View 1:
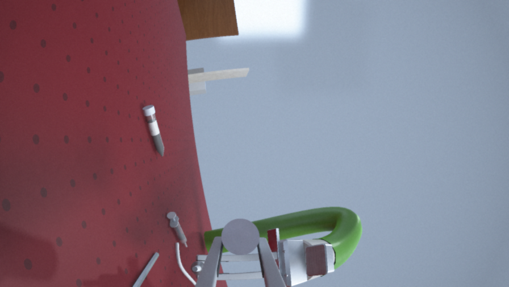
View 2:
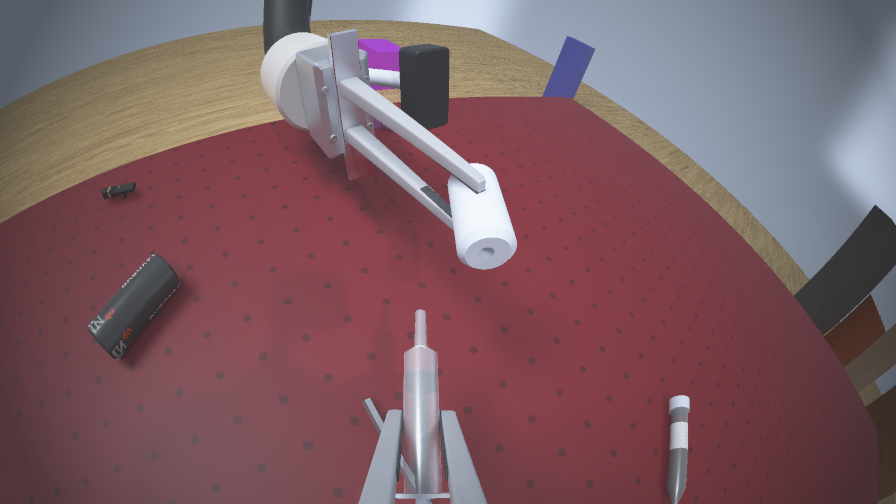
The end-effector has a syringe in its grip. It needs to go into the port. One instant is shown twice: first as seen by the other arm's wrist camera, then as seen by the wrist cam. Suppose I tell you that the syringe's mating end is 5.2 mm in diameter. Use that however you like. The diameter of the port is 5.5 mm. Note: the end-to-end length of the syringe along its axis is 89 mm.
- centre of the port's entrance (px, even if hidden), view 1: (241, 241)
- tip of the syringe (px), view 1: (194, 269)
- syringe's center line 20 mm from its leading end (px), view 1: (198, 268)
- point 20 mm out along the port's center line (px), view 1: (240, 243)
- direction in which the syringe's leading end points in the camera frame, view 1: [0.13, -0.56, -0.82]
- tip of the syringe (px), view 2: (420, 312)
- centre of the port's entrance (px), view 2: (486, 252)
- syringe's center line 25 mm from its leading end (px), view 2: (420, 368)
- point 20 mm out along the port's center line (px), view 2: (496, 301)
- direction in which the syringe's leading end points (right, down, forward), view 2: [-0.04, -0.78, 0.63]
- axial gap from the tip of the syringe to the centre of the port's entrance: 0 mm
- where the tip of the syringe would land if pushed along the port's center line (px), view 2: (420, 311)
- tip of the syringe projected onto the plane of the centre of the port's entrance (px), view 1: (194, 269)
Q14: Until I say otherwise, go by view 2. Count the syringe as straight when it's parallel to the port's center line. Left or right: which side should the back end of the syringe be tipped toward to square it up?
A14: Right
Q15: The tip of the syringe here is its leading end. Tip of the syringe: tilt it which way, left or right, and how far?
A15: 3° to the left
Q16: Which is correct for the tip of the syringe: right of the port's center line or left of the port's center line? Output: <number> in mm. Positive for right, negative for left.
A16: -27
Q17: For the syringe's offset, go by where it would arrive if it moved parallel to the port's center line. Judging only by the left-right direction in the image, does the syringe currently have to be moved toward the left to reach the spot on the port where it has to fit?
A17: No
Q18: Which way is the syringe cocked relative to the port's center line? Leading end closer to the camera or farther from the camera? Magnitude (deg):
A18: 3° closer
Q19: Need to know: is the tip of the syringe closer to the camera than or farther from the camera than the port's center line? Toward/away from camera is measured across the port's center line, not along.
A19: farther
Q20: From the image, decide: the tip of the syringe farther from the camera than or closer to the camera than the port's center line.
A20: farther
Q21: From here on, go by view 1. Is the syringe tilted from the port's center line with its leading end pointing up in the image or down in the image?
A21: up
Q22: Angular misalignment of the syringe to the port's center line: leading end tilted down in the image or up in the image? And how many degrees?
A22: 2° up
